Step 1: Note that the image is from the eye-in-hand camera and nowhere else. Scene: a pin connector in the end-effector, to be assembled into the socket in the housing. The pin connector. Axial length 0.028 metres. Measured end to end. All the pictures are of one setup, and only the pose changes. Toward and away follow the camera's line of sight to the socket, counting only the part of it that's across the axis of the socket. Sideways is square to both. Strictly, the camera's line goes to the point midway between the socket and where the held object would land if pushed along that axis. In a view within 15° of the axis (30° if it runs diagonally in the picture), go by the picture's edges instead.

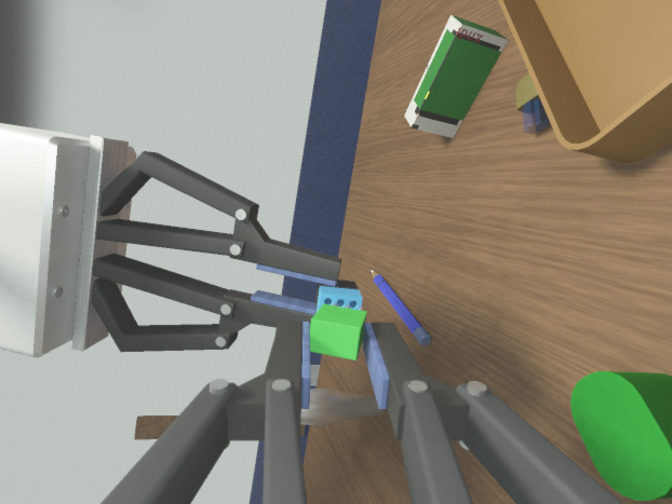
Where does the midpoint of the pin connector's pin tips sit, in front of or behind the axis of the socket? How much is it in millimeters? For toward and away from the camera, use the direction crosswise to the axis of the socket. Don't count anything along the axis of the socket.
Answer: 1 mm behind

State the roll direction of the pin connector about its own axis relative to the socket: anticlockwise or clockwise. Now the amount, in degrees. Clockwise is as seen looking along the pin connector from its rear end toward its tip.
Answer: 1 deg anticlockwise

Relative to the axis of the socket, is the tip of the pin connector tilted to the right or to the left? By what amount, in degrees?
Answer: 14 deg right

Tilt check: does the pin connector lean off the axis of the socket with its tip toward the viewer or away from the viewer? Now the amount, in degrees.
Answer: 7 deg away
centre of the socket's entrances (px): x=339, y=309
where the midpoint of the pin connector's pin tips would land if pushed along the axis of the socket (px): x=346, y=310

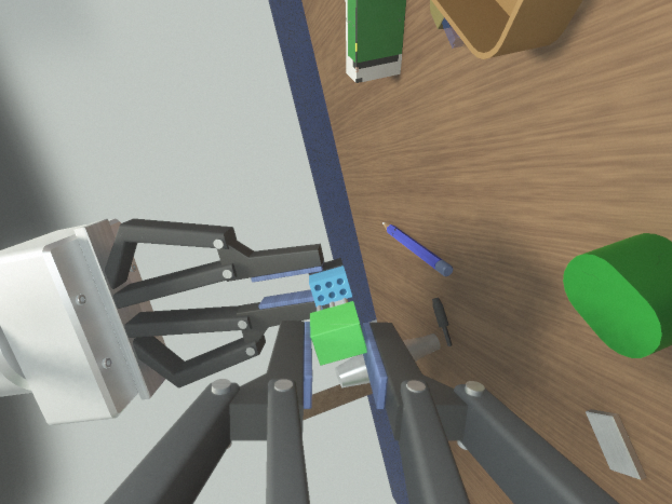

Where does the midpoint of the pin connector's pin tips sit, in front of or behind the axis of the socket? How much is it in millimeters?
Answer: 0 mm

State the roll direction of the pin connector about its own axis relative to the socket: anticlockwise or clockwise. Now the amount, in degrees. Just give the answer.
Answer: 0 deg

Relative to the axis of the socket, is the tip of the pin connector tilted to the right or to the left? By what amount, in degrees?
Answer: 0 deg

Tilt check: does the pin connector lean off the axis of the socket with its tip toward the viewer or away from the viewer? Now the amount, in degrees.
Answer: 0 deg
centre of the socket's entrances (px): x=330, y=290
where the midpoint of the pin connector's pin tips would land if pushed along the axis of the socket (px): x=330, y=289

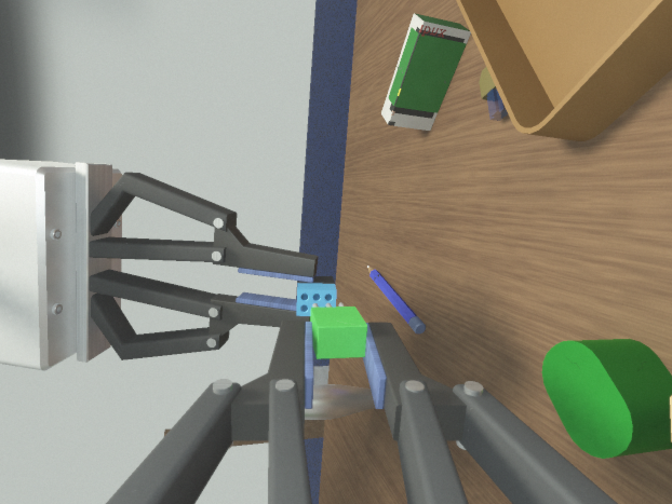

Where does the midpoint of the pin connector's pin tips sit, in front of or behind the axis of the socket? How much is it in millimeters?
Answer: 1 mm in front

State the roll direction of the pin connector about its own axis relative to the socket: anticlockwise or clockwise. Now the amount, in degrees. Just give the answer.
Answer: 0 deg

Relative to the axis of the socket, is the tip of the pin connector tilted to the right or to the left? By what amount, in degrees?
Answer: 6 deg left

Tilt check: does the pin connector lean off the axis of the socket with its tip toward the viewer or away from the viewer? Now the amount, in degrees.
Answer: 3 deg toward
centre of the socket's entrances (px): x=316, y=303
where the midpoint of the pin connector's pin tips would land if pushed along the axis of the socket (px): x=326, y=299

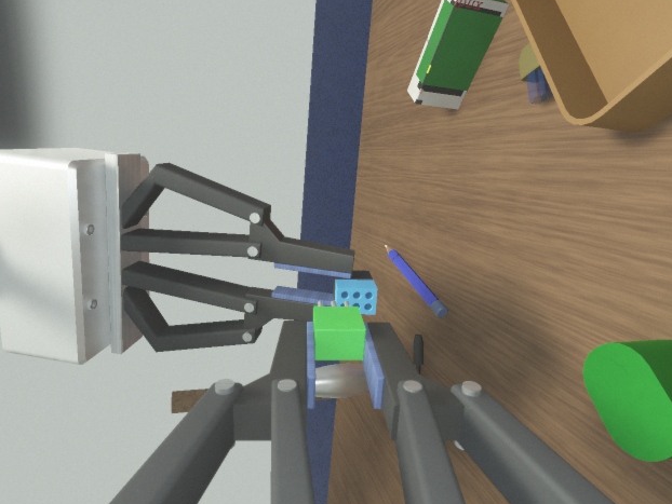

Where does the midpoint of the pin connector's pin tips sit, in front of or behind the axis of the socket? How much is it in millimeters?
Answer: 4 mm in front

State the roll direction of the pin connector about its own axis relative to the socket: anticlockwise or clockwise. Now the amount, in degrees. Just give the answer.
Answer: 0 deg

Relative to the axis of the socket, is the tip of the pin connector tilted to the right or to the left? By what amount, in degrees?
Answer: 1 deg left

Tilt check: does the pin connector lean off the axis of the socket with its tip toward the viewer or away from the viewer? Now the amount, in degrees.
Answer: 1 deg toward
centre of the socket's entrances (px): x=356, y=301
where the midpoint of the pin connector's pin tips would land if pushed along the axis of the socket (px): x=331, y=297

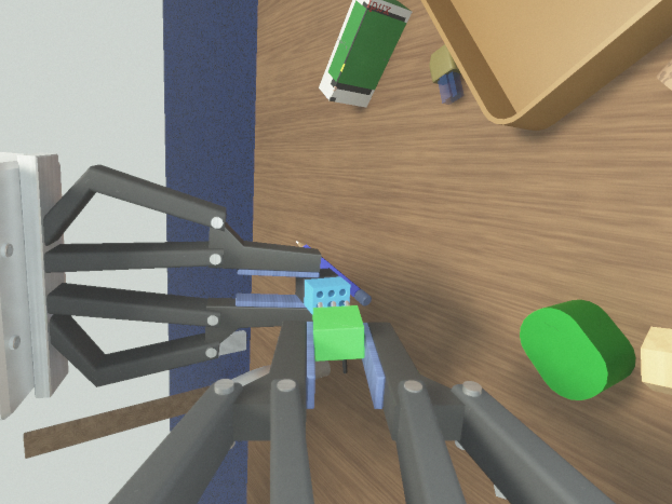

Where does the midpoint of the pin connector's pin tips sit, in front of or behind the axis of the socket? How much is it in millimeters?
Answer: 3 mm in front

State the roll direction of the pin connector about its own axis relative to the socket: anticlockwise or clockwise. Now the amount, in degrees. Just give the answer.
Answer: 5 deg anticlockwise

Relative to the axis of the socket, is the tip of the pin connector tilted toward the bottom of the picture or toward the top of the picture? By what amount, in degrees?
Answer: 13 deg up

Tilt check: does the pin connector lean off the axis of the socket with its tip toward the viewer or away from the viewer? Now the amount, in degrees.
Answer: 13 deg away
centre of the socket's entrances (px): x=331, y=299
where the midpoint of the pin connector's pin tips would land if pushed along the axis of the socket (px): x=322, y=298

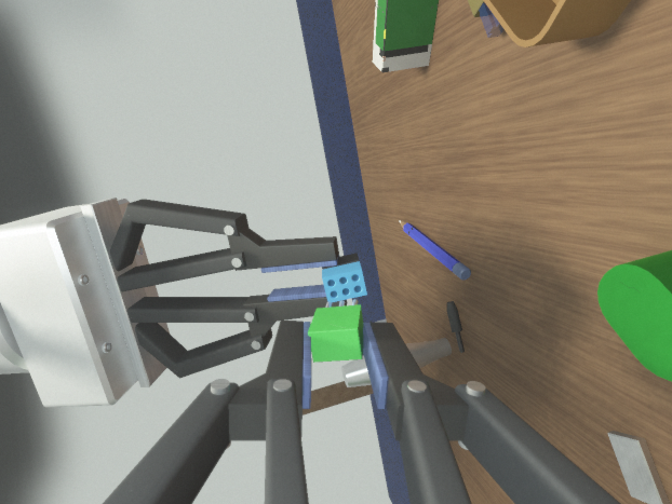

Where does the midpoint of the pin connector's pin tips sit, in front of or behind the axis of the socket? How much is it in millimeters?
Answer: 4 mm behind

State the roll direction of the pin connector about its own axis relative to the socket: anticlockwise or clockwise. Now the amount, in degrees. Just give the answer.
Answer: 4 deg clockwise

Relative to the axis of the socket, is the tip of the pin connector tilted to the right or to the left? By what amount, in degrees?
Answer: 8 deg right

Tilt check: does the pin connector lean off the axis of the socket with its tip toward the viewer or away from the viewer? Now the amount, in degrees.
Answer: 1 deg toward
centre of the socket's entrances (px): x=344, y=286
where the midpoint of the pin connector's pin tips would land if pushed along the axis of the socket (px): x=341, y=296
